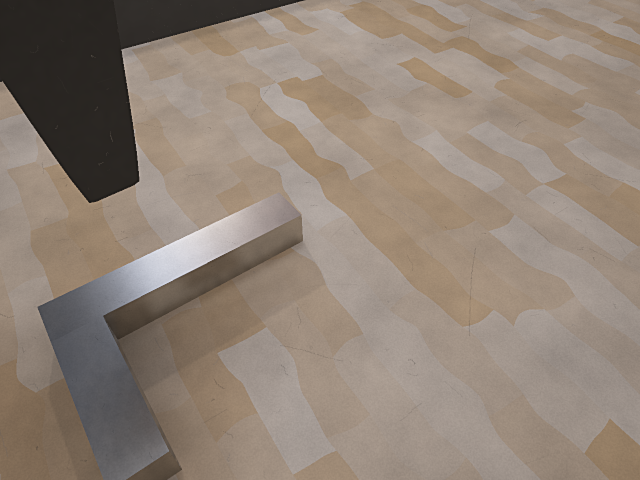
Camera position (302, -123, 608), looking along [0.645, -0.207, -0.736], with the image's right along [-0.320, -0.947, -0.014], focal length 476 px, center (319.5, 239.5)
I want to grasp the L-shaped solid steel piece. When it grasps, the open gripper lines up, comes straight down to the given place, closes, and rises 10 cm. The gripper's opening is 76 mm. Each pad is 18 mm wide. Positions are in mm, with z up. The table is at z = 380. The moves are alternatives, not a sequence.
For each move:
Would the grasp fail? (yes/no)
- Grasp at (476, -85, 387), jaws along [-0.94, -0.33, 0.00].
no
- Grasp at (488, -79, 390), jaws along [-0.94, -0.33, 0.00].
no
